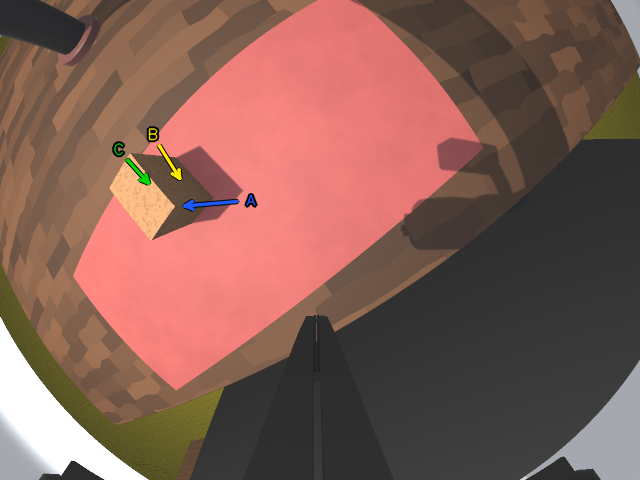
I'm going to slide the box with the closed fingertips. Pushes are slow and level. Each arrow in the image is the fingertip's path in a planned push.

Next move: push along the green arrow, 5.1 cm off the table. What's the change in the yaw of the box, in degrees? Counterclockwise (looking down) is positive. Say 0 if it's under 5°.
0
